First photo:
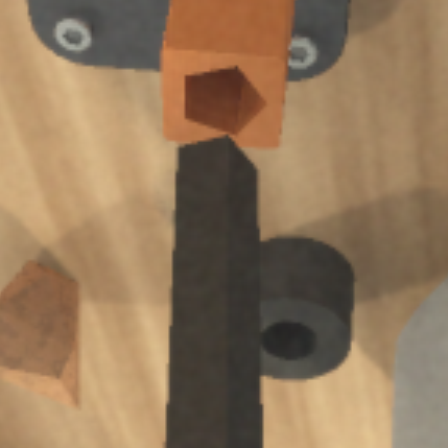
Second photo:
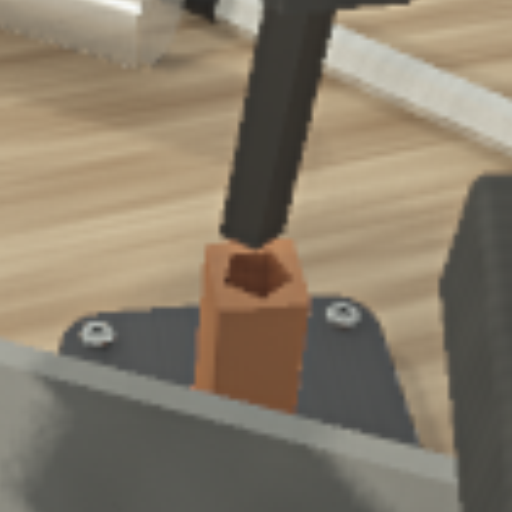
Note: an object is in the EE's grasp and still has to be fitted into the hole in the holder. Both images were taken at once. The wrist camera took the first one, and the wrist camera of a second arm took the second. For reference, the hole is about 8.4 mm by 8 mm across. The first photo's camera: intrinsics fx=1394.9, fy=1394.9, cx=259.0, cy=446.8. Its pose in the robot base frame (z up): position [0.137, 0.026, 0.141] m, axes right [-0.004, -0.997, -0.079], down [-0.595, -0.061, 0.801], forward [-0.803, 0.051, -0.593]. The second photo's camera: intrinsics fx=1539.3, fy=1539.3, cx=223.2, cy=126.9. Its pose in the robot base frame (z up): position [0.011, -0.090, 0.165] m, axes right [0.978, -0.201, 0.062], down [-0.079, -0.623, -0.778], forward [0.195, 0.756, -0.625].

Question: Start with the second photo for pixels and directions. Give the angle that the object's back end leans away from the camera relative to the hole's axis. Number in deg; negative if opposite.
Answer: -4.2
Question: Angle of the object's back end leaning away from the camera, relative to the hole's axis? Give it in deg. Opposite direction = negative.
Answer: -4.2
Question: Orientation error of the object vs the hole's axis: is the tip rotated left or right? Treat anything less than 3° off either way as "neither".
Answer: left
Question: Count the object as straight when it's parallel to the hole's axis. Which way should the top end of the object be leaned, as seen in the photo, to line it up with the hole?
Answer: Left
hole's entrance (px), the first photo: [222, 100]
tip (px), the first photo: [213, 168]
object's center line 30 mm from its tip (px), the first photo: [210, 411]
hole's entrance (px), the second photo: [256, 273]
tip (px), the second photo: [249, 225]
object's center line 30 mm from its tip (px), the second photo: [291, 29]
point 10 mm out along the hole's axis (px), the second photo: [263, 211]
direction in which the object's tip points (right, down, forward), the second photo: [-0.13, 0.72, 0.68]
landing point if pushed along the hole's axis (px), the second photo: [245, 274]
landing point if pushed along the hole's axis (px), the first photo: [221, 112]
